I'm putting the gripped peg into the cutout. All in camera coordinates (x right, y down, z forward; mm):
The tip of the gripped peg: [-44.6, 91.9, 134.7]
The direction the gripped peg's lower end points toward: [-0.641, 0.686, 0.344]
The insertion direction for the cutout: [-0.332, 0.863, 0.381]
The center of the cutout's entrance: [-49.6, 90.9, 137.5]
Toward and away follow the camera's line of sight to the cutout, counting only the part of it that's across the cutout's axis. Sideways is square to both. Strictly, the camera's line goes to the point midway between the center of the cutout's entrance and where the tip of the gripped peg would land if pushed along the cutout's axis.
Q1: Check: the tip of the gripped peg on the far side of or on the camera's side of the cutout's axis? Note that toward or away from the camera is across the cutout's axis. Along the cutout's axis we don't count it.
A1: camera's side
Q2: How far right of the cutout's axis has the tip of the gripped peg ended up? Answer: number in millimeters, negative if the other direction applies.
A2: 4.7
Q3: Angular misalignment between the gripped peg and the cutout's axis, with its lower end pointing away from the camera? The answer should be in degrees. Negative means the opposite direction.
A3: 2
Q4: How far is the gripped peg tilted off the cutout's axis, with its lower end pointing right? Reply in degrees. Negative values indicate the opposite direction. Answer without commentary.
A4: -21
